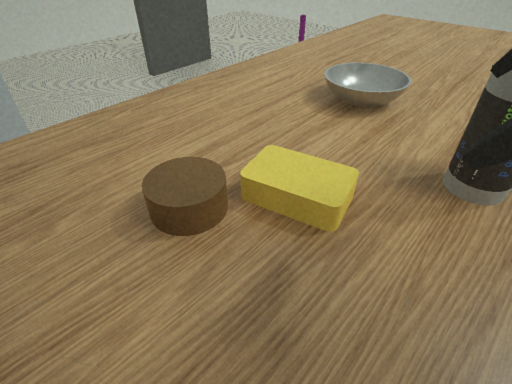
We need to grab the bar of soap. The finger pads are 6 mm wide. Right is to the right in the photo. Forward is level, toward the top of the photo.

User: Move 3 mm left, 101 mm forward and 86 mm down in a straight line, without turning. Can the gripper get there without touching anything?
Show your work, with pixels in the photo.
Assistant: Path of the gripper's tip: (483, 106) to (370, 151)
Height above the table: 125 mm to 39 mm
After 114 mm, the body of the gripper hits the bottle at (505, 75).
Answer: No.
